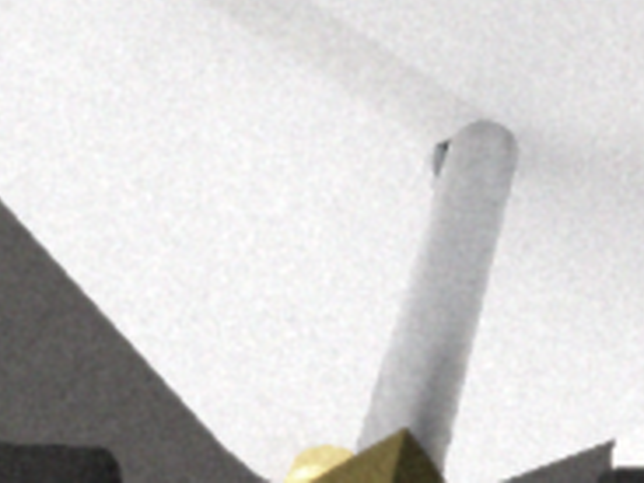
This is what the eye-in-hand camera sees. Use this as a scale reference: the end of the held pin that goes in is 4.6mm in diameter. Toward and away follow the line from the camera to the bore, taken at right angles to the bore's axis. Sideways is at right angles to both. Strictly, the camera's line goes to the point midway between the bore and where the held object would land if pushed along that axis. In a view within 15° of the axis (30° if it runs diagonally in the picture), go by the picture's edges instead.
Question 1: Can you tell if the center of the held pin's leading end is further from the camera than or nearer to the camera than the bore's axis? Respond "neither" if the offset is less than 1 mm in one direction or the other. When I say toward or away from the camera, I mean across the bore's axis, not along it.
Nearer
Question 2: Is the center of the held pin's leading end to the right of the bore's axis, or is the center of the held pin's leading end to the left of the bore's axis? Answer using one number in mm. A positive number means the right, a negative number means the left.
1
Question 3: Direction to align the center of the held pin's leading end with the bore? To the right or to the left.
Left
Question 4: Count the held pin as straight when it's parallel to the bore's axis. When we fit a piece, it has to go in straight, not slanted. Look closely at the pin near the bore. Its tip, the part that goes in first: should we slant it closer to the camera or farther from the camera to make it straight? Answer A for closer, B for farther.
A
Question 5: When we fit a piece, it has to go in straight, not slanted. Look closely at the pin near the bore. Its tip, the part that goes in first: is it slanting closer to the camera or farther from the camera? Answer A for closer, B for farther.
B
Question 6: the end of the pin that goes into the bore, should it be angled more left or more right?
right
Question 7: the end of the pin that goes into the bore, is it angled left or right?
left
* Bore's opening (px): (464, 172)
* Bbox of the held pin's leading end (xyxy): [448, 120, 518, 184]
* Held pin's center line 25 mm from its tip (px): (396, 471)
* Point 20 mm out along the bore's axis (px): (350, 462)
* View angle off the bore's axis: 47°
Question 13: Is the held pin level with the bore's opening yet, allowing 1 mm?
Yes
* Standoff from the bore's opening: 1 mm
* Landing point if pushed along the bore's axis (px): (486, 145)
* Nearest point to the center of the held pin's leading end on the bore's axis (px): (462, 179)
